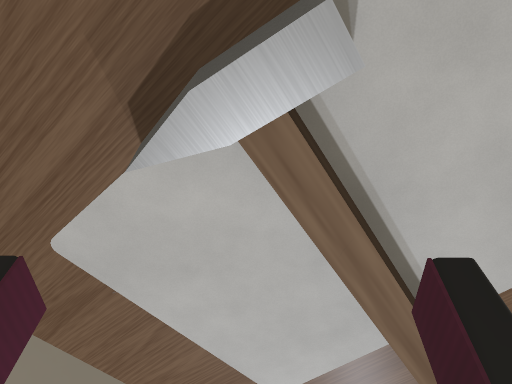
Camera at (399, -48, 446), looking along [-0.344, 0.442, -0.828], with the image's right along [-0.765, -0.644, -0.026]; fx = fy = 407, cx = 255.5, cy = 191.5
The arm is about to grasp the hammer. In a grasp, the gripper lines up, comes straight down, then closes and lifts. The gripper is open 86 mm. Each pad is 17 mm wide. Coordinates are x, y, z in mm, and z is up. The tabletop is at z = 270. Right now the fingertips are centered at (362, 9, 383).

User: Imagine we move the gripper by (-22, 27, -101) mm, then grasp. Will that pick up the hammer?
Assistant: No.
